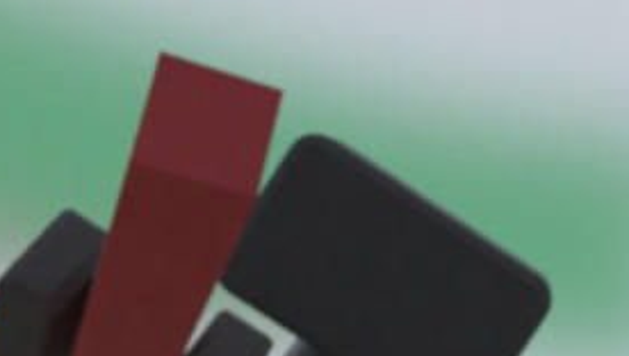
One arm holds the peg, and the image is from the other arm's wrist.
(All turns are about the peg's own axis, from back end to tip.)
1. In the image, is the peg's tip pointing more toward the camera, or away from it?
Toward
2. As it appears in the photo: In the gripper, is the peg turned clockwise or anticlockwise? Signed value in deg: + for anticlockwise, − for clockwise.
20.8
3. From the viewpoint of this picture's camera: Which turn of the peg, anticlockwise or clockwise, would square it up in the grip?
Clockwise
